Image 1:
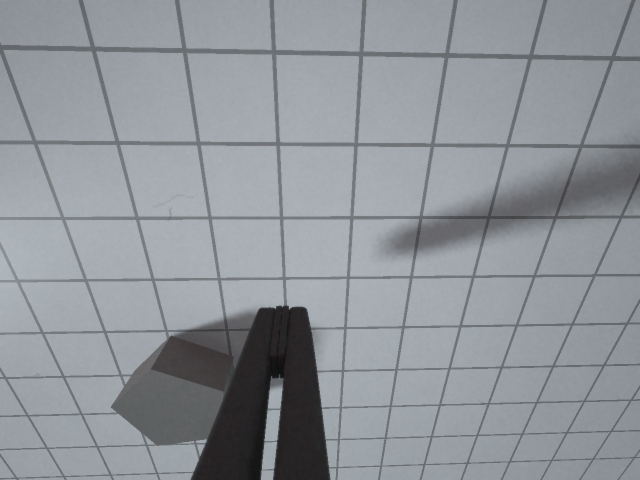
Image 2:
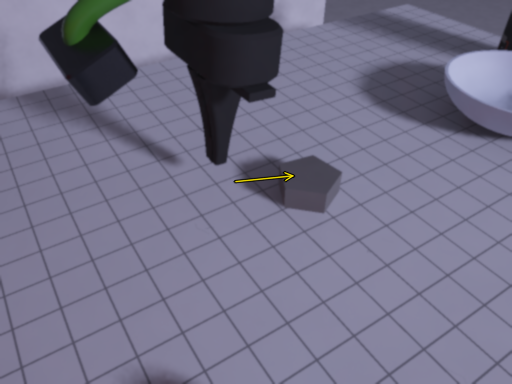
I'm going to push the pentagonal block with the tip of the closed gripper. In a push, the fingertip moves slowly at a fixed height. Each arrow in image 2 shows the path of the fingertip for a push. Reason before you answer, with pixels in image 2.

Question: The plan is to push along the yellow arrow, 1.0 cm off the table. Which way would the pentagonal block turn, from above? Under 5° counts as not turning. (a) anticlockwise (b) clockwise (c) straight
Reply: Center of mass: (308, 183)
Path: (235, 181) to (292, 175)
Looking along the push, its line passes 1.1 cm left of the center of mass.
Pushing on the left turns it clockwise.
Answer: b
